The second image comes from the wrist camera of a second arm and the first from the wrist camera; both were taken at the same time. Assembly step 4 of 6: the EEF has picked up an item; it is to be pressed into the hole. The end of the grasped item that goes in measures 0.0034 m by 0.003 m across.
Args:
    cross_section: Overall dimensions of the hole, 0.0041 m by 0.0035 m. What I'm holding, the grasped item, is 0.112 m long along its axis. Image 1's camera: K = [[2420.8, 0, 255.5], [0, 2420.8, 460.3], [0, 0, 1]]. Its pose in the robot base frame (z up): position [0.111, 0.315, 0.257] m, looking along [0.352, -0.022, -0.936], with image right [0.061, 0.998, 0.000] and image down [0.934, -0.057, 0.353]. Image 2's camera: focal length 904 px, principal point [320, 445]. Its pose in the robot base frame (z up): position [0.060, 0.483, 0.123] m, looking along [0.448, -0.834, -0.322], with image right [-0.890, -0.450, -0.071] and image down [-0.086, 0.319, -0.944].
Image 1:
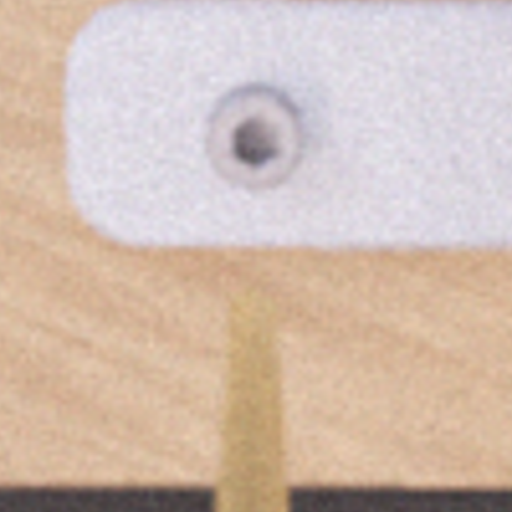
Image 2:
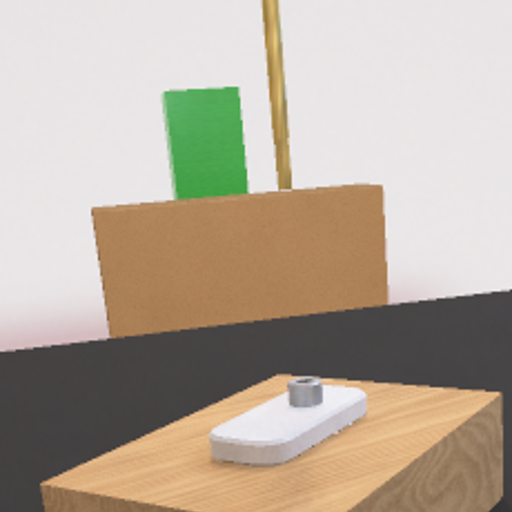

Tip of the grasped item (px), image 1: [252, 312]
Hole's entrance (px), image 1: [254, 144]
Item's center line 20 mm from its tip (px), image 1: [252, 421]
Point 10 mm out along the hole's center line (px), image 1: [254, 175]
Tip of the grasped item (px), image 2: [285, 189]
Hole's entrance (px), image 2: [304, 380]
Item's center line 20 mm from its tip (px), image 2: [277, 86]
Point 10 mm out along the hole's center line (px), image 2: [300, 336]
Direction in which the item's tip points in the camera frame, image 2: [0.07, 0.94, 0.32]
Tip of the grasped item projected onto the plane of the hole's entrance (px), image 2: [300, 380]
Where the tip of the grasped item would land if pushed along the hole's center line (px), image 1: [253, 156]
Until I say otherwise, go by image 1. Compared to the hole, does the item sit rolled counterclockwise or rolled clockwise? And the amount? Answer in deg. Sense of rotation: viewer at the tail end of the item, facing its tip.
Hard to tell from this view: probably between 4.0° clockwise and 24.0° counterclockwise. I'd look again from closer, or from another side.
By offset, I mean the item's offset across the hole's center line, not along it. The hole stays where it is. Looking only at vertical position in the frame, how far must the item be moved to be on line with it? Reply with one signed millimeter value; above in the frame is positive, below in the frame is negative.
+1.0 mm
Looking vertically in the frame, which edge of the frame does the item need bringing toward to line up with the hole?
The top edge
